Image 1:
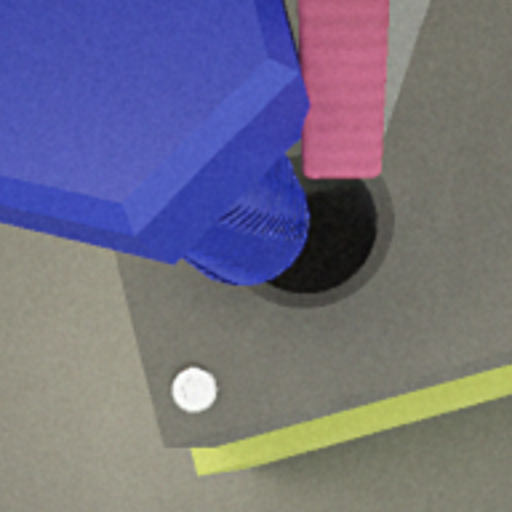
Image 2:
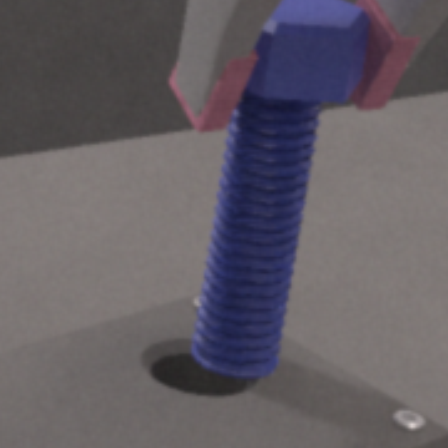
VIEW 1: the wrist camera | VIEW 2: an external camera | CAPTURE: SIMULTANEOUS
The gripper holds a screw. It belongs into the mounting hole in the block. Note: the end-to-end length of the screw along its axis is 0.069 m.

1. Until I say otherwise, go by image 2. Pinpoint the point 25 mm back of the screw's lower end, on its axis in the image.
[255, 233]
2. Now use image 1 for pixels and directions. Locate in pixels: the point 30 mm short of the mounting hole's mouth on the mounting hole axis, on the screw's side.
[286, 159]
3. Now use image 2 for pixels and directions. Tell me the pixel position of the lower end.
[233, 359]
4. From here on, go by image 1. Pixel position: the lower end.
[244, 222]
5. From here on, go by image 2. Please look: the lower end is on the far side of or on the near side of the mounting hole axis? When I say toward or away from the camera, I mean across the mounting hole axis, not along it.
far side
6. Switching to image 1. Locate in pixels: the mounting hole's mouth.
[305, 220]
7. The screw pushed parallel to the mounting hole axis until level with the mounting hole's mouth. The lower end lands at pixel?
[245, 223]
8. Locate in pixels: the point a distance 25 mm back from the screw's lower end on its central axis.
[206, 174]
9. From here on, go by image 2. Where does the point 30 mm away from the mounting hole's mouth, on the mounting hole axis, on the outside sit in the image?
[218, 215]
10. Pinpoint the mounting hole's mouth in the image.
[199, 367]
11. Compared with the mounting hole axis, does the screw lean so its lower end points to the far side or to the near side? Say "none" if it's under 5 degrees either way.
none
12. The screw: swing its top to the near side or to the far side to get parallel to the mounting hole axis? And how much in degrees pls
near side, 1 degree
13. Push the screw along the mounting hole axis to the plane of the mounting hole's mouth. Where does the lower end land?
[233, 361]
